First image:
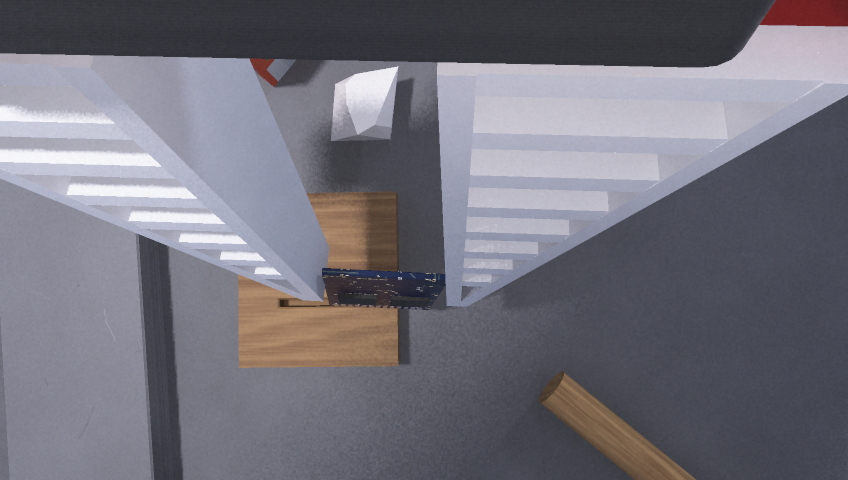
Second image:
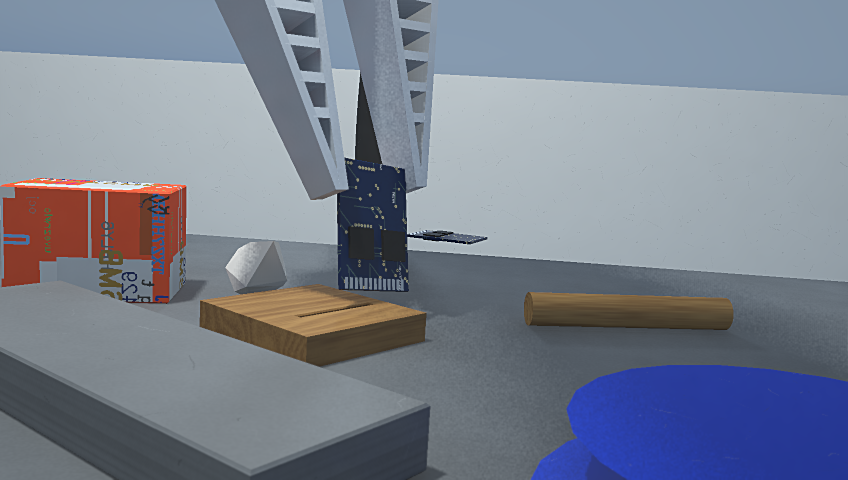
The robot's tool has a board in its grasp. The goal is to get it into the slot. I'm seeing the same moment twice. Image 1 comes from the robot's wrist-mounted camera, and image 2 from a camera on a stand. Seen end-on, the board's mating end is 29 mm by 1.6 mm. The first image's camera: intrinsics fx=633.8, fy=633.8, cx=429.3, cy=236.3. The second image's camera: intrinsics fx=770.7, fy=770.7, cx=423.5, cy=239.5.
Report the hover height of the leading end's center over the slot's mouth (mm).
4 mm
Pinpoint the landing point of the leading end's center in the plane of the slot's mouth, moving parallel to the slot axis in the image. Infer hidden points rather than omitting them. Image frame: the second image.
(374,303)
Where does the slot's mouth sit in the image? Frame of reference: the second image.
(336,309)
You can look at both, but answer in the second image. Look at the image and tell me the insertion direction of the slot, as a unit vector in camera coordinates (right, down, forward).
[-0.06, 0.99, 0.14]
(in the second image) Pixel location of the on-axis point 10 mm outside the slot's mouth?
(337,277)
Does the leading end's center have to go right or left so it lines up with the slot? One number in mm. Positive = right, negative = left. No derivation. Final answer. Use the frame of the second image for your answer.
-12
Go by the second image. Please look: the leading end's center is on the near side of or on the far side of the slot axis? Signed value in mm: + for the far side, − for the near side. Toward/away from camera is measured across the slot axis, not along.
11
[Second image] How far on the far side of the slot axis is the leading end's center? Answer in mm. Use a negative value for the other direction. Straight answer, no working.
11
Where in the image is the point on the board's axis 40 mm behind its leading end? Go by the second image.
(372,170)
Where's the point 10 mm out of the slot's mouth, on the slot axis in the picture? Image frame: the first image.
(321,305)
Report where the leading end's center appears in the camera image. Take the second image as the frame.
(374,290)
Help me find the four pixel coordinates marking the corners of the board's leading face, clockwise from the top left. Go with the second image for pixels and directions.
(338,290), (341,289), (408,291), (405,292)
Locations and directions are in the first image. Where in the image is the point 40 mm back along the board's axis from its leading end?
(385,276)
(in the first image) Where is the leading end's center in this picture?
(379,305)
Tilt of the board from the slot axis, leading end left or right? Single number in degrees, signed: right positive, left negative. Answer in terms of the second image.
4
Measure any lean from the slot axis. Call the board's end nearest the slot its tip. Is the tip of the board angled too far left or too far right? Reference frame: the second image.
Too far right
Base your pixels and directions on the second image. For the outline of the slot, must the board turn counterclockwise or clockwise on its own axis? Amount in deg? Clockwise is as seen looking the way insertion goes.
Counterclockwise, 3°
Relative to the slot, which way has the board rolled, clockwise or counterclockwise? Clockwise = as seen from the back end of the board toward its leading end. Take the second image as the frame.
Clockwise
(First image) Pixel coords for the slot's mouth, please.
(328,302)
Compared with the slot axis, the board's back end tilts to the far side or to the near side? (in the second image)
Far side
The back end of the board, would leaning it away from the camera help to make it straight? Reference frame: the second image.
No
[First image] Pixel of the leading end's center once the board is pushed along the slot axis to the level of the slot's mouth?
(381,304)
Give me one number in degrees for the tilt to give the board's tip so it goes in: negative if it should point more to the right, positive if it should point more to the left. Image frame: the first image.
-8°
